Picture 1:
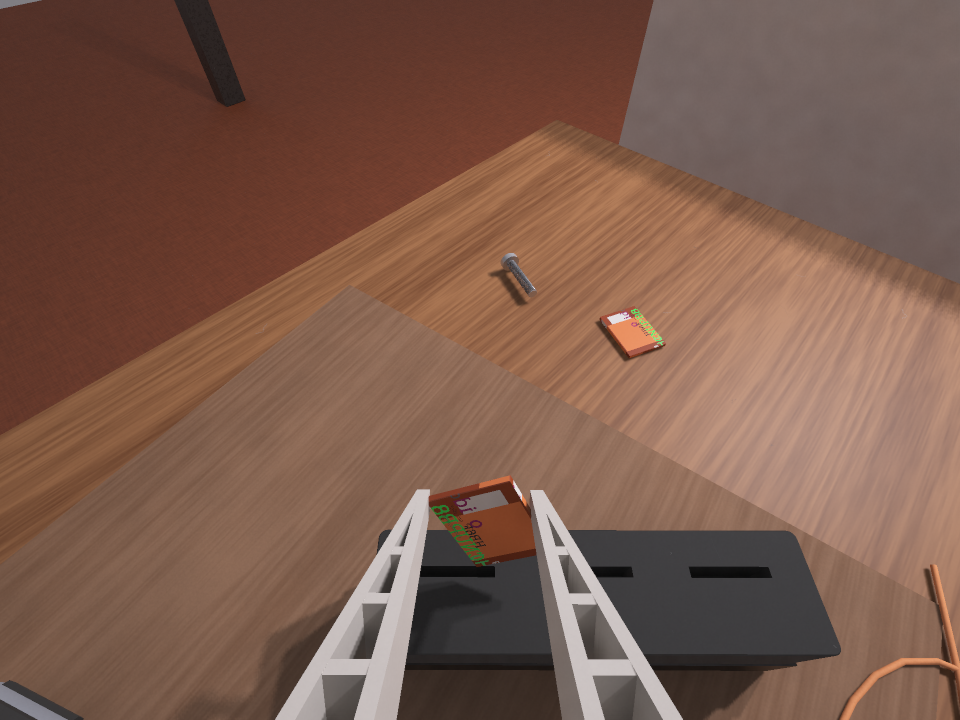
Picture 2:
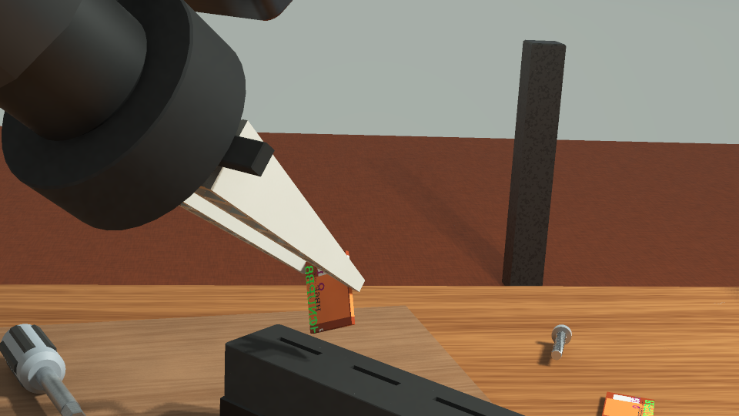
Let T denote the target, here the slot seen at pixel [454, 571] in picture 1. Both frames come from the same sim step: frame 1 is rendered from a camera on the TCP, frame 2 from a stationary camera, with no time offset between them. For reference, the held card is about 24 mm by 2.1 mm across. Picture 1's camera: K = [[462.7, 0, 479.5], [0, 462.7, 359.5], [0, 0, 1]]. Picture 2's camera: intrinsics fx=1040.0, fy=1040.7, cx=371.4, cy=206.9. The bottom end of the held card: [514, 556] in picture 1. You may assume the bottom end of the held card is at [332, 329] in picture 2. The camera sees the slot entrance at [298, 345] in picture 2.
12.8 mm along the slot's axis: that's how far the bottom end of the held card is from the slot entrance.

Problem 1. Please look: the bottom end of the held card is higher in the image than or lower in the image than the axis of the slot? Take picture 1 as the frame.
Higher
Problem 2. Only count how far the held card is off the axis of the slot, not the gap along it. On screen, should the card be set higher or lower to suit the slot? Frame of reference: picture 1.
lower
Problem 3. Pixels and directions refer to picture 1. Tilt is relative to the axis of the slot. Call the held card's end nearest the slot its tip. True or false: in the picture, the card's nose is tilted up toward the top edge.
False
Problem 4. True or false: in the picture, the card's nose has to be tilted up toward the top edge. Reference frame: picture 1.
True
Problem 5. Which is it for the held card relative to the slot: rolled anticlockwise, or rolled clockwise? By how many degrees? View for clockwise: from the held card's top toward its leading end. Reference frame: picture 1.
0.0°
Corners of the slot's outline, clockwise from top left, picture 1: [414, 565], [494, 566], [494, 577], [413, 577]
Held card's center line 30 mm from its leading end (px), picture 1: [470, 493]
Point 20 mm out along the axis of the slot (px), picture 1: [451, 553]
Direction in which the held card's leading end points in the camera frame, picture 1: [0.42, 0.76, 0.50]
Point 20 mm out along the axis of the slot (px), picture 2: [300, 303]
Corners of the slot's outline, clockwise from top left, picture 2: [275, 339], [280, 337], [322, 353], [317, 355]
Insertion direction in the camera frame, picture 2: [-0.05, 0.96, 0.26]
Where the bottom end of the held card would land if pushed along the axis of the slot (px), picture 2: [331, 357]
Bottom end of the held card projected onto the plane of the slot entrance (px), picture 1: [511, 567]
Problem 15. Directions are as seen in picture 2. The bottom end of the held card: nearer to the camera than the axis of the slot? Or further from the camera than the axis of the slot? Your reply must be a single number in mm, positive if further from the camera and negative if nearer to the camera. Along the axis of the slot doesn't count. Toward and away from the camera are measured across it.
-11.0
